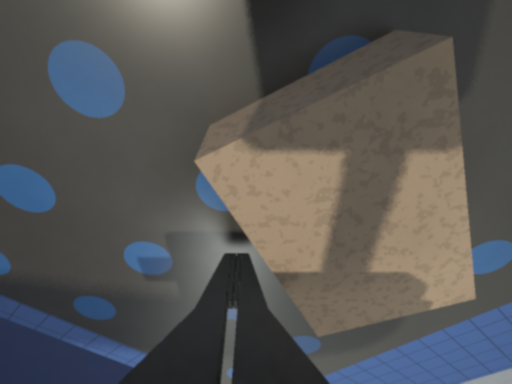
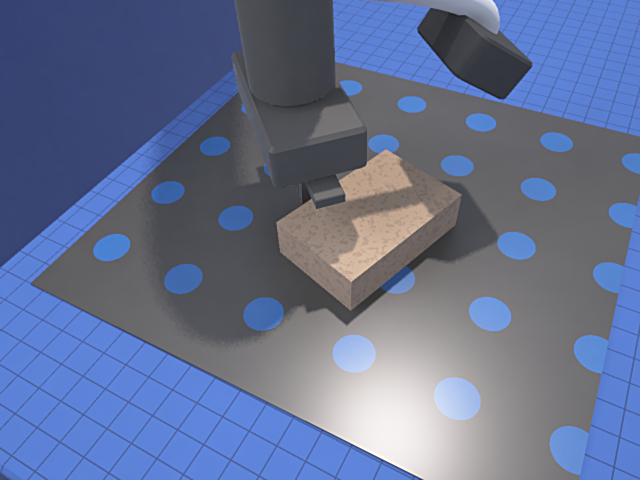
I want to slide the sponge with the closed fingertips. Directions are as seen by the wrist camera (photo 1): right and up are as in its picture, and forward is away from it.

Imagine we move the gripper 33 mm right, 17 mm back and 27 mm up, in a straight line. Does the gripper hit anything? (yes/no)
yes

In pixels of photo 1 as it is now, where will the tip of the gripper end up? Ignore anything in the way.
(325, 194)

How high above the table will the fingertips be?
4 mm
